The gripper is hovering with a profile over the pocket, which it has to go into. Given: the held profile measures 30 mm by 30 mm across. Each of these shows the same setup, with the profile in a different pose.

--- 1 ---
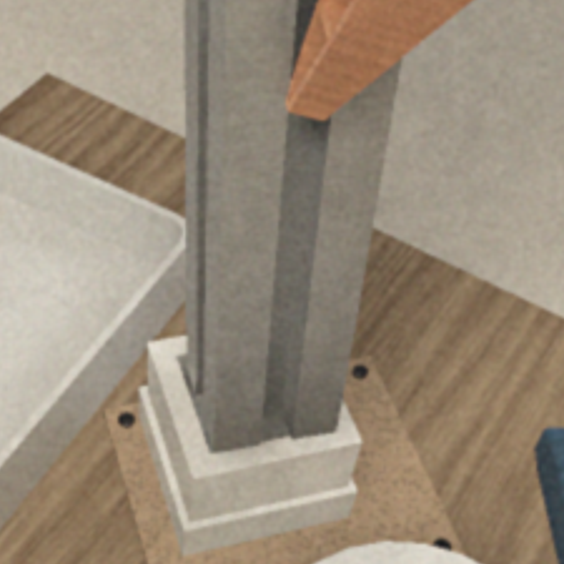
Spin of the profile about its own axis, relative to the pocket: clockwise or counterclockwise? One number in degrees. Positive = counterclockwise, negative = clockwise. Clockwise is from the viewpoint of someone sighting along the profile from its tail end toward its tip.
-3.3
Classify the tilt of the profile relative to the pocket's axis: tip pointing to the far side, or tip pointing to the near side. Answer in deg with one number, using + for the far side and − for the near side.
-5.5
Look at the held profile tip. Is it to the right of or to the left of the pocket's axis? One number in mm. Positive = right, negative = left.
2.1
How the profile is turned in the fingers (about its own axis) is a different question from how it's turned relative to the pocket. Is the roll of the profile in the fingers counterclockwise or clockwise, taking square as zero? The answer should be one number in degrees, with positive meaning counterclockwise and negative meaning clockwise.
6.9
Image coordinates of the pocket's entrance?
(251, 391)
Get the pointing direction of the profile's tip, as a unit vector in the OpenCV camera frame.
[0.00, 0.63, 0.78]
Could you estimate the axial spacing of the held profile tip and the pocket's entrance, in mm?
6.3 mm

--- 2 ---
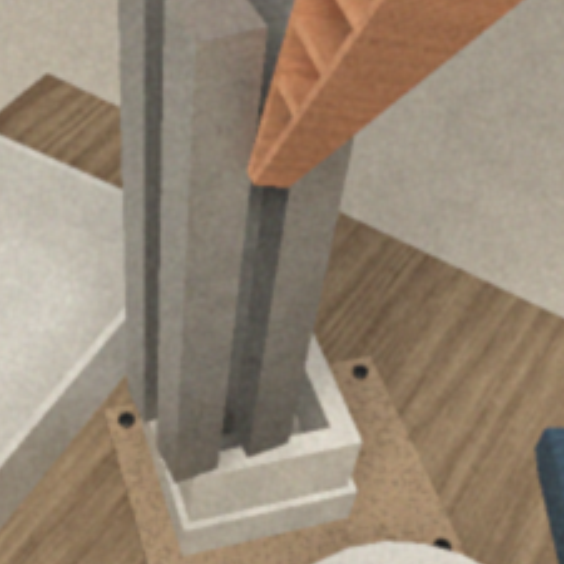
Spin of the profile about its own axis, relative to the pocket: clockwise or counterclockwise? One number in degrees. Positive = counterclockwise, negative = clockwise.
8.0
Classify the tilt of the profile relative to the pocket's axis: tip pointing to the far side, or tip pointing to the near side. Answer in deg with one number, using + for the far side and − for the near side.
0.0
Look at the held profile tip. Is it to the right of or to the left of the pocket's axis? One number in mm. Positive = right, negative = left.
-10.4
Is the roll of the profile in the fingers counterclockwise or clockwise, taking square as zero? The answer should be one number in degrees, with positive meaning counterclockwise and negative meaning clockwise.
8.0
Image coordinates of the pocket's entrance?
(251, 391)
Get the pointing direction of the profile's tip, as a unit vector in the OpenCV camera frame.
[-0.04, 0.54, 0.84]
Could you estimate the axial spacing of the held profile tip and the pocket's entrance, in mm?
2.2 mm

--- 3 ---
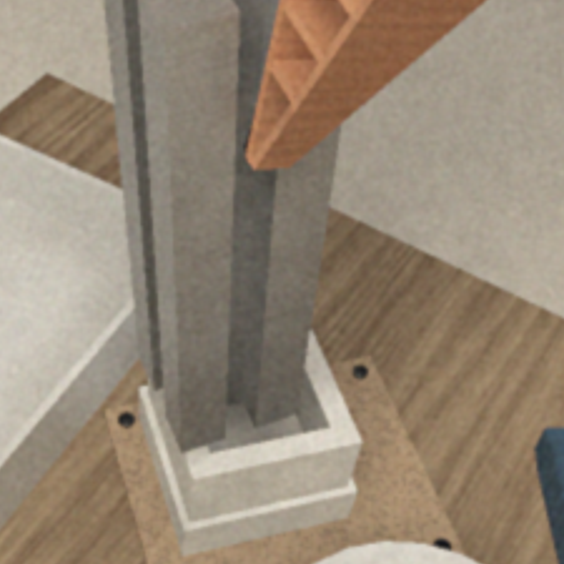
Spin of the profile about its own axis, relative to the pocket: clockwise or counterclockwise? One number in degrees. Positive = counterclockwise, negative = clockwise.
5.4
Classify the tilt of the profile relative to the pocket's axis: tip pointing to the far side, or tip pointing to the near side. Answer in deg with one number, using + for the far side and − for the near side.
4.1
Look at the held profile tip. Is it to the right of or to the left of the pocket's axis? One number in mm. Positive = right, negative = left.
-8.8
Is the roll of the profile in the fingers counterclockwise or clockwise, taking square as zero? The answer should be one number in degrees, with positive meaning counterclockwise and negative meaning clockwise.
0.0
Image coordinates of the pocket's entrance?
(251, 391)
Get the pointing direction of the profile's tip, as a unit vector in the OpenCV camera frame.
[0.01, 0.49, 0.87]
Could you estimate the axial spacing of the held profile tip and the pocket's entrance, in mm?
6.2 mm

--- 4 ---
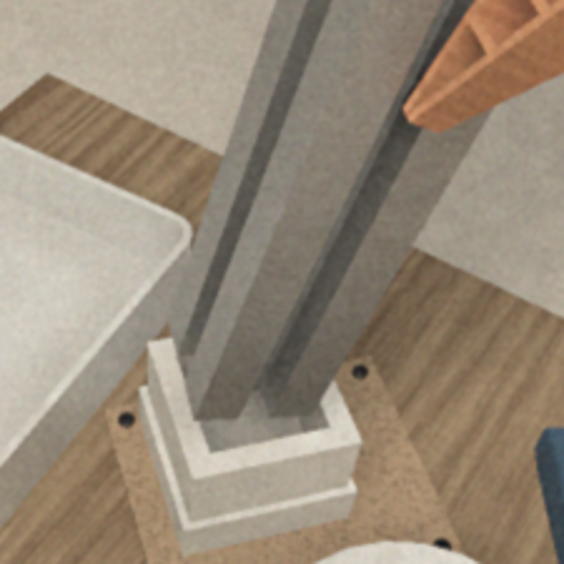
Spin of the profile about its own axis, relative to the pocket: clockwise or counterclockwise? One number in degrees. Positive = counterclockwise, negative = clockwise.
-3.3
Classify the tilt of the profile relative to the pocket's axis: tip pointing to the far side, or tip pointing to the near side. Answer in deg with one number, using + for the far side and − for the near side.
-1.8
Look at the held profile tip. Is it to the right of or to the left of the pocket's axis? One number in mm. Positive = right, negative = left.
-3.9
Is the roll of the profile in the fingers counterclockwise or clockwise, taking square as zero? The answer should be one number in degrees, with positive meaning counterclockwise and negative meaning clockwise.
0.0
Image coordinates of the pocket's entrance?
(251, 391)
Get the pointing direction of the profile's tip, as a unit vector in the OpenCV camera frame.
[-0.24, 0.53, 0.81]
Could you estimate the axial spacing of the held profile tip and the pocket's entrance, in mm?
11.4 mm
